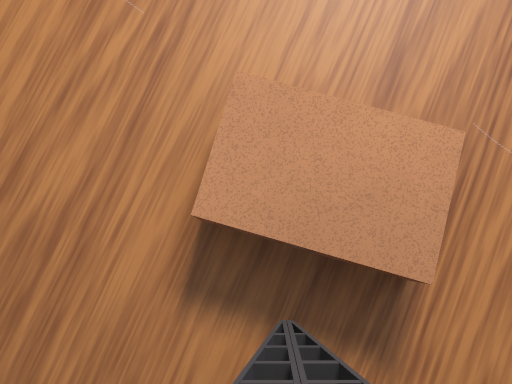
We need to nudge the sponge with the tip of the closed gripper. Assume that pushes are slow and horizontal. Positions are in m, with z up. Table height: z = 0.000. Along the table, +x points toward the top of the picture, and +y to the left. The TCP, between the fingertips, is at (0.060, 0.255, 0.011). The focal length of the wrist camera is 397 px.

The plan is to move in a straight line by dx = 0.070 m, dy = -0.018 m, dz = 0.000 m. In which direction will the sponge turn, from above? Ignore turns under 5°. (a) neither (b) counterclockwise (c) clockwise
a

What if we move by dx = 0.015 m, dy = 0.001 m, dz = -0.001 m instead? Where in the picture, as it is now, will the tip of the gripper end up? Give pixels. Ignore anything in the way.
(282, 297)

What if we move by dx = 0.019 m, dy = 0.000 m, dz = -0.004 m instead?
(285, 285)
